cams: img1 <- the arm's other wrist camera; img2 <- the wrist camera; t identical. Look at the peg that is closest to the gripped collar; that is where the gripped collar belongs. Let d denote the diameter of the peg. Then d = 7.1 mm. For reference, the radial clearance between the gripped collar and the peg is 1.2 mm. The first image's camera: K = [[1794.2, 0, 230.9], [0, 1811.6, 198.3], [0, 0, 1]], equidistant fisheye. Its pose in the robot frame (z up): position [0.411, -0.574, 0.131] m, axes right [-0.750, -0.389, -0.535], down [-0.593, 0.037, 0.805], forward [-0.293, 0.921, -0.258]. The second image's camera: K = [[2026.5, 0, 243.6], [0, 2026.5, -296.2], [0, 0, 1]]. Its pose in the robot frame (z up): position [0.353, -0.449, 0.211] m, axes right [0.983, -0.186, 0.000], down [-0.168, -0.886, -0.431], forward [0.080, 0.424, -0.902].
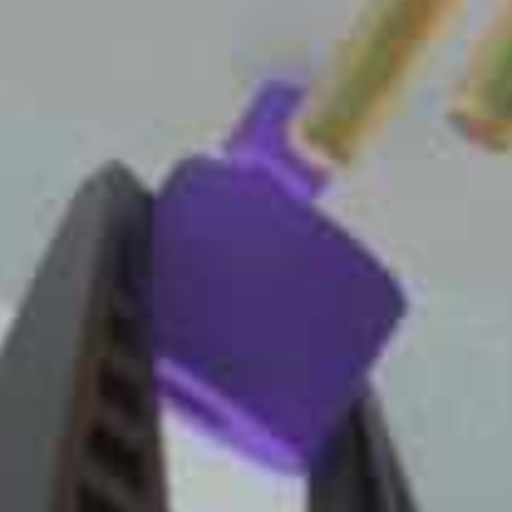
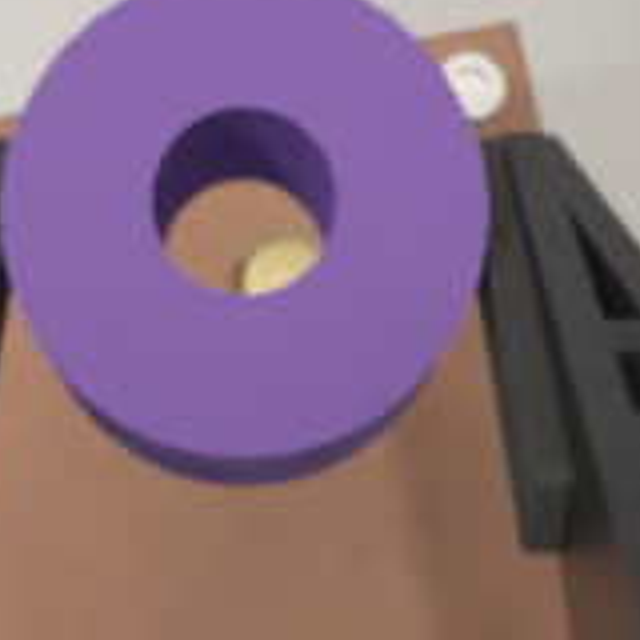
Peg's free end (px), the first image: (314, 155)
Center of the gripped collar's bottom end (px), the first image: (291, 236)
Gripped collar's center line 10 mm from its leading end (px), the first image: (232, 328)
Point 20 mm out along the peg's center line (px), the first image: (195, 338)
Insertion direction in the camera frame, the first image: [0.53, -0.80, 0.26]
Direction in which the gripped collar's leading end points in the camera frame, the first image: [0.53, -0.80, 0.26]
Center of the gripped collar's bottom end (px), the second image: (244, 261)
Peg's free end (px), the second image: (287, 284)
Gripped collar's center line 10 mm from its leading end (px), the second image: (244, 228)
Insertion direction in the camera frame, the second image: [0.00, 0.43, 0.90]
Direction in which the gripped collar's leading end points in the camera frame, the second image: [0.00, 0.43, 0.90]
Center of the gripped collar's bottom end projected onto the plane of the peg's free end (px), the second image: (244, 282)
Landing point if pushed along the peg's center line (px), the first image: (332, 173)
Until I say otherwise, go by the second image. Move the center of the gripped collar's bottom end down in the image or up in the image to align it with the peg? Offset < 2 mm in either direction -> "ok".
ok
